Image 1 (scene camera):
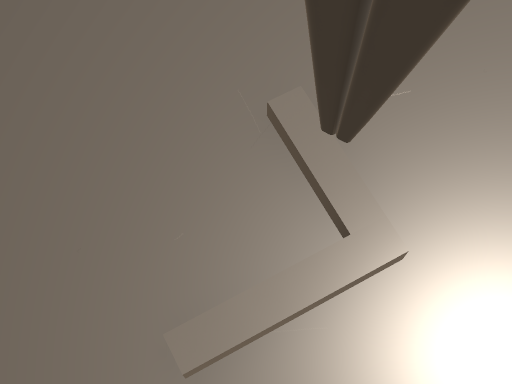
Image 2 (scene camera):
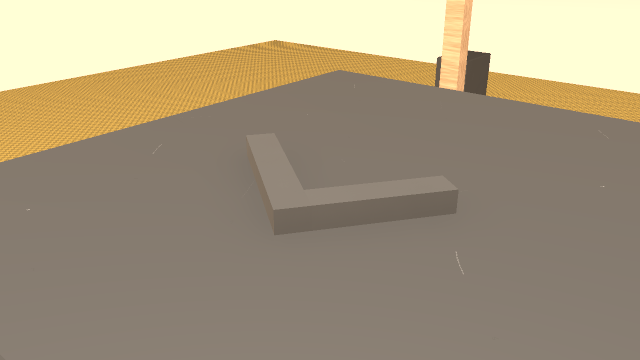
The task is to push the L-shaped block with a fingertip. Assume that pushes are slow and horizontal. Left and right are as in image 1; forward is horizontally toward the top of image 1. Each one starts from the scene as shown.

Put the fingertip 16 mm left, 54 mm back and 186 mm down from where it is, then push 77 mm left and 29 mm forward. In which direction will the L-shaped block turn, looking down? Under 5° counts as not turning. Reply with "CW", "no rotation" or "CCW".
CW

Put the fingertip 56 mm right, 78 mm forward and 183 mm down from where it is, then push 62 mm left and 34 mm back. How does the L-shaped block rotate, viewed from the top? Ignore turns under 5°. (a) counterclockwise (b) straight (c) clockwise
a

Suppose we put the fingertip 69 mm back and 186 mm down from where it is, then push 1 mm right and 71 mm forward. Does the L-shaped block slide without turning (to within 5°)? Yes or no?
Yes

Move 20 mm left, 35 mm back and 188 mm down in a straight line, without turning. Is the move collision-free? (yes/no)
no

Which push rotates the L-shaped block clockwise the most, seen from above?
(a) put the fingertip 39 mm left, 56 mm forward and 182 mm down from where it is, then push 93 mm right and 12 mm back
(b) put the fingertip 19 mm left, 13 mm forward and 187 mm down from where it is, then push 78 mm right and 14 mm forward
(a)

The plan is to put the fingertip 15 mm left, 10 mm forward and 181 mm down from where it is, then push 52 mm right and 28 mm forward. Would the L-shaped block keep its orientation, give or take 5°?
Yes
